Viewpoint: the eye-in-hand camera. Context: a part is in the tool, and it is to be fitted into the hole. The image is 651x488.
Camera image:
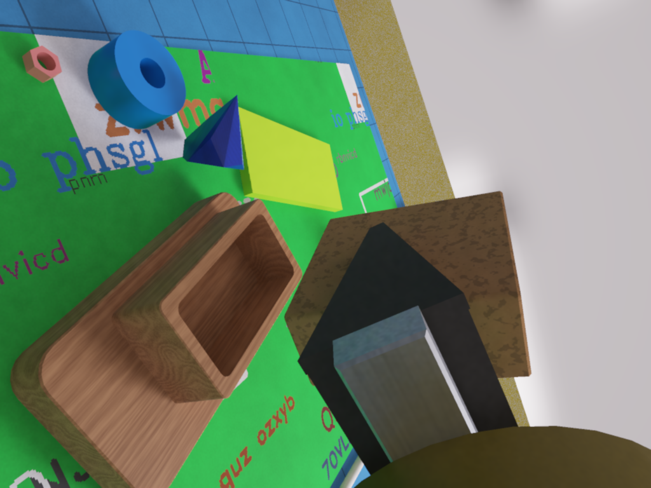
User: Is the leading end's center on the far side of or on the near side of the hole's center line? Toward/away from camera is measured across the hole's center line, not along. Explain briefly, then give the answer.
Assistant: Leading end at (321, 293), hole at (245, 286)
Gap along the axis ≈ 28.6 mm
Pushed straight in, it lands at (254, 307)
Its miss has a component of 4.5 px to the far side
Scale that way ≈ 1.77 px/mm
Offset = 4.5 / 1.77 = 2.5 mm
Answer: far side
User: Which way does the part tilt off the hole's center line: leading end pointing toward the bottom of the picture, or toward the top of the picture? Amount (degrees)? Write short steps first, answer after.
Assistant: Leading end at (321, 293)
50 mm back along its center line: (477, 275)
If it were straight, that would be at (469, 260)
The difference has a component of 17.7 px toward the bottom of the picture
At about 3.46 px/mm, that's 17.7 / 3.46 = 5.1 mm
Its back end leans asin(5.1 / 50) = 6° that way, so its leading end points toward the top of the picture
Answer: 6° up
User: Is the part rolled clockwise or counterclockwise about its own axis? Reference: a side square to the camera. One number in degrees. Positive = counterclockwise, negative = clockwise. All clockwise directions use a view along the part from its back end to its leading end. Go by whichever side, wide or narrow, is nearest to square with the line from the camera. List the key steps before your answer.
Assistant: Across its leading end, its midline runs from (310, 261) to (332, 323)
Square to the camera, that would run from (317, 255) to (325, 332)
So it's rolled about 34° counterclockwise
Answer: 34
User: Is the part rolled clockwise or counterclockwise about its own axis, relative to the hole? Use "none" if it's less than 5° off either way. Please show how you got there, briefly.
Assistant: Across its leading end, its midline runs from (310, 261) to (332, 323)
Matched to the hole, that would run from (310, 261) to (332, 323)
So it's rolled about 0°
Answer: none
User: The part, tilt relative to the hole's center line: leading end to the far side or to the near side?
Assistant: near side
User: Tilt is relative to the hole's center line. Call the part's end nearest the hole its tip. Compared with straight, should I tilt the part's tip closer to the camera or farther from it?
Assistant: Farther from the camera.
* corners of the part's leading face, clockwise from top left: (329, 219), (347, 276), (311, 385), (283, 317)
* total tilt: 11°
